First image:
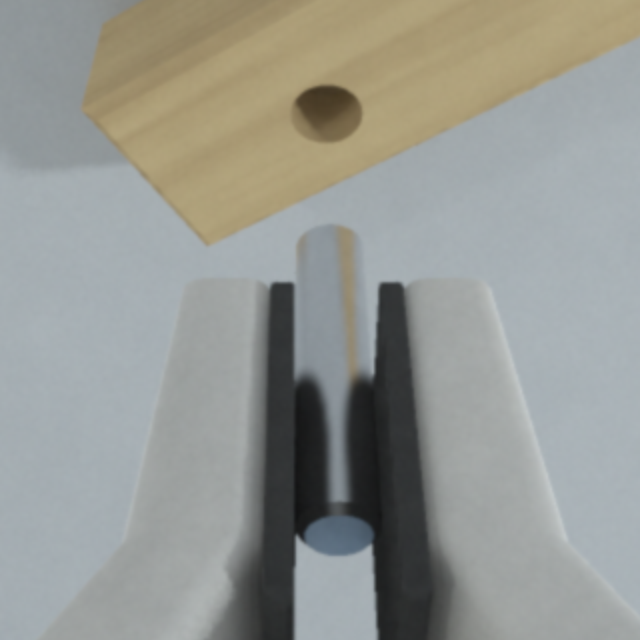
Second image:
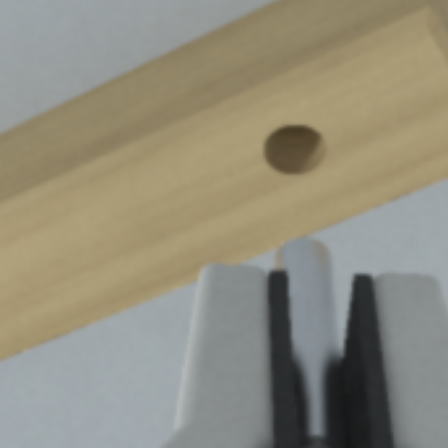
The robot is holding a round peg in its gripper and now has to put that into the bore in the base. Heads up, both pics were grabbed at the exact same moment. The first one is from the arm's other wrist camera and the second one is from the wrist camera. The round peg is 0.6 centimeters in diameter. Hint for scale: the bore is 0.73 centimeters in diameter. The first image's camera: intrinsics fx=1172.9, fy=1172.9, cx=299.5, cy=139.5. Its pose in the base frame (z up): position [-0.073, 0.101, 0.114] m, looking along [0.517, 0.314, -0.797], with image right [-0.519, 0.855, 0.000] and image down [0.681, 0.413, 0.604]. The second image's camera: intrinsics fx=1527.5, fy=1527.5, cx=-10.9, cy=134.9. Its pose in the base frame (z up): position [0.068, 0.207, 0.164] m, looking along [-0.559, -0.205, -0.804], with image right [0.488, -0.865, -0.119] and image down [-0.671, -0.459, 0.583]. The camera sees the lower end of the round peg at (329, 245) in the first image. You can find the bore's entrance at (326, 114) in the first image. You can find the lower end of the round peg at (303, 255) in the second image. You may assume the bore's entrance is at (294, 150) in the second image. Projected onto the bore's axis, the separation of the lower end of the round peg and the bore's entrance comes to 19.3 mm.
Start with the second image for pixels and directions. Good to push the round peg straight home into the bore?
Yes. It's lined up and straight, so push it straight in.
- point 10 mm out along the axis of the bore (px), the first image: (328, 176)
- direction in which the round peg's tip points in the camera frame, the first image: [0.00, -0.61, 0.80]
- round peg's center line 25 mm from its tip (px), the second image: (314, 428)
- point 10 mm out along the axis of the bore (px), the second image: (298, 203)
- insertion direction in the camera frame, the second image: [0.12, -0.58, 0.80]
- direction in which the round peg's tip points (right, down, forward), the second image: [0.12, -0.58, 0.80]
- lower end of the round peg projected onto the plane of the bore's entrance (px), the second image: (295, 148)
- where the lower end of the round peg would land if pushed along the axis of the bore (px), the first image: (325, 116)
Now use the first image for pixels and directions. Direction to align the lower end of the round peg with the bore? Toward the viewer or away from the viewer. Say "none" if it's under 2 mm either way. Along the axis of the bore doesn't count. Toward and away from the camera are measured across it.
none
